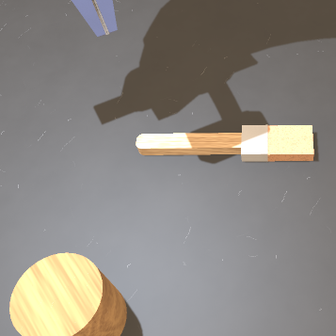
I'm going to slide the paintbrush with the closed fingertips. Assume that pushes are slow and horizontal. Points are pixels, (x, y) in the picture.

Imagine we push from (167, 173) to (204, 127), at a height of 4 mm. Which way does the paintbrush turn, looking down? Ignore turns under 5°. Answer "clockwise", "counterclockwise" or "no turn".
clockwise
